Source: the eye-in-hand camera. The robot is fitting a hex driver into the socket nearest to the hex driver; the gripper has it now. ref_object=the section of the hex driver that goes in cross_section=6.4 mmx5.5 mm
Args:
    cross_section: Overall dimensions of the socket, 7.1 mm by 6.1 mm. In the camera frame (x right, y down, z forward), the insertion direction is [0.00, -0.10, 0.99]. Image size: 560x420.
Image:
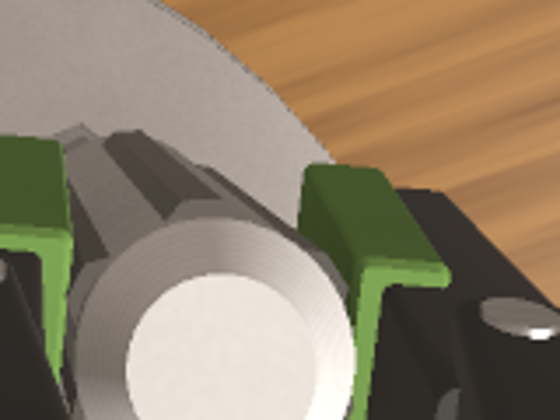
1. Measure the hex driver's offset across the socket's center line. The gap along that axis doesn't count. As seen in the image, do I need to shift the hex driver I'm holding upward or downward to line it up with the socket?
downward
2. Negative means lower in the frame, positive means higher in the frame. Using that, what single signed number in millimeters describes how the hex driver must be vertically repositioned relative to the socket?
-1.0 mm
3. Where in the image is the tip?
[81, 159]
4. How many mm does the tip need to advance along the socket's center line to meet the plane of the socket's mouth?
Unclear from nearly end-on: probably 0 to 24 mm. A side view would settle it.
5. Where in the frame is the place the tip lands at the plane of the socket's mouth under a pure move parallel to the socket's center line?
[78, 146]
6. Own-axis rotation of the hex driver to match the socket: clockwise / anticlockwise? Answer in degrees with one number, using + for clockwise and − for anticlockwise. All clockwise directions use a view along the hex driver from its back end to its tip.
2
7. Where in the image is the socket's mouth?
[76, 153]
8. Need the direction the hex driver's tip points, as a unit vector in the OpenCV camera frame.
[-0.02, 0.06, 1.00]
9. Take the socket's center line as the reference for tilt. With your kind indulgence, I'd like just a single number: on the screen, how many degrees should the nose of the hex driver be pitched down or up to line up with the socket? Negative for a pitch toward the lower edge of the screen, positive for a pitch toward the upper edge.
+9°
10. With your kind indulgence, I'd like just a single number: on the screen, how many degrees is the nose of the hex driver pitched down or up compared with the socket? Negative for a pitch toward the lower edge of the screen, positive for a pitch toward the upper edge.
-9°
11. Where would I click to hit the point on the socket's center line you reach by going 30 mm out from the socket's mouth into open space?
[88, 217]
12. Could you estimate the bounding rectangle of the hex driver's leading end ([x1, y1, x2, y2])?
[59, 136, 102, 182]
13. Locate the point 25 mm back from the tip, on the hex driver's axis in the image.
[95, 180]
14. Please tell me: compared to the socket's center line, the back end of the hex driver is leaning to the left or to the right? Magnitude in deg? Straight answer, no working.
Right, 1°
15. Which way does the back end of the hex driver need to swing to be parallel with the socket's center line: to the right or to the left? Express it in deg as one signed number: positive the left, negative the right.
1
